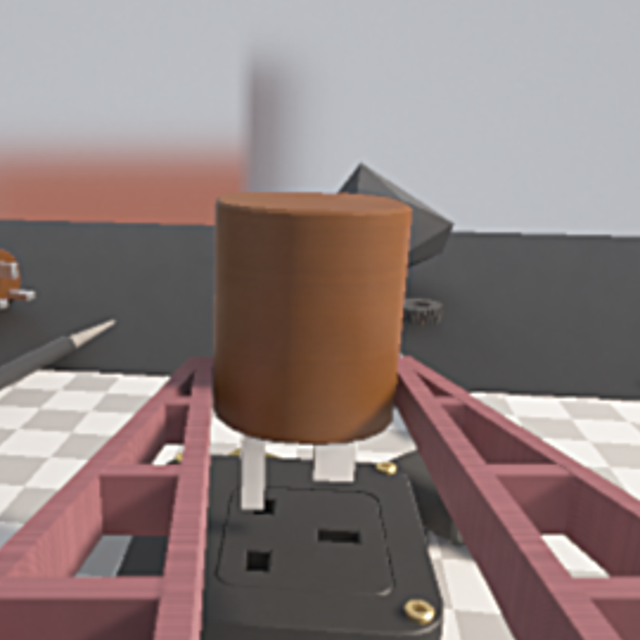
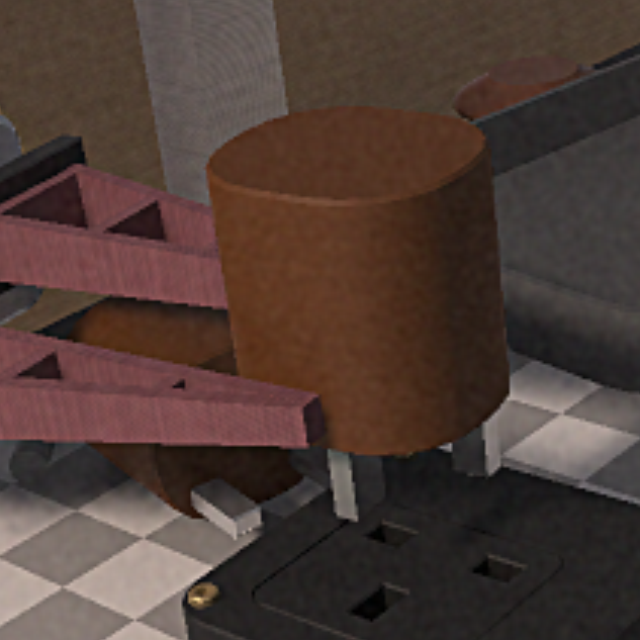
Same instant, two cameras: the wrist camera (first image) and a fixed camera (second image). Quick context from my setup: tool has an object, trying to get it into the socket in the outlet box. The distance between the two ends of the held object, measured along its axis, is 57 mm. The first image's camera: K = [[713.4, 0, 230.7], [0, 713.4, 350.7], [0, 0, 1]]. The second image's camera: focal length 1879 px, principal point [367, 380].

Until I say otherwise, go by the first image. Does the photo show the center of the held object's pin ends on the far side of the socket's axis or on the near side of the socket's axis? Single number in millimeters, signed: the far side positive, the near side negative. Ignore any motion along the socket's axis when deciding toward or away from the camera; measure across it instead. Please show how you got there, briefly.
The first image: tip at [296, 477], socket at [304, 533]
The second image: tip at [387, 485], socket at [406, 578]
Let g be the gap along the axis, d the offset away from the first image's camera, and s the offset to the right in the first image
s ≈ -2.1 mm
In the first image it looks 11.1 mm out along the axis: 0.85 g + 0.53 d = 11.1
In the second image it looks 15.0 mm out along the axis: 0.84 g - 0.36 d - 0.4 s = 15.0
Solving: g = 15.3 mm, d = -3.6 mm
Answer: -3.6
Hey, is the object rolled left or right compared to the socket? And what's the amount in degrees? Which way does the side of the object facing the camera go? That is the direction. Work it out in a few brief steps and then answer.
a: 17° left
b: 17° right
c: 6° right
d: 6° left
Across its tip, its midline runs from [240, 476] to [351, 478]
Matched to the socket, that would run from [240, 474] to [351, 481]
So it's rolled about 6° right
Answer: c
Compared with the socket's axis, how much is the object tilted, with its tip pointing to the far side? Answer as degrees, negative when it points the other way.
-1
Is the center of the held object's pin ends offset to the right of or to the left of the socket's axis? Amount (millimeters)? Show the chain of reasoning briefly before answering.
Tip at [296, 477], socket at [304, 533]
Gap along the axis ≈ 15.2 mm
Pushed straight in, it lands at [293, 541]
Its miss has a component of 9.8 px left
Scale that way ≈ 4.64 px/mm
Offset = 9.8 / 4.64 = 2.1 mm
Answer: 2.1 mm left
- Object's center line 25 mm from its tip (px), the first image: [301, 363]
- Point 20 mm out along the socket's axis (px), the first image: [307, 450]
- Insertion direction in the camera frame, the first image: [0.00, 0.95, 0.30]
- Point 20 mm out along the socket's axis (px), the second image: [393, 470]
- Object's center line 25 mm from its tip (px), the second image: [370, 345]
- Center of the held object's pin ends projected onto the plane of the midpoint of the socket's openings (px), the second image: [398, 566]
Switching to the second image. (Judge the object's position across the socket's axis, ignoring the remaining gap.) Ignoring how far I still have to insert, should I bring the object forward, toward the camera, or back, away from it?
I should bring it forward.
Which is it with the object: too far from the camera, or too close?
Too far from the camera, 3.9 mm.
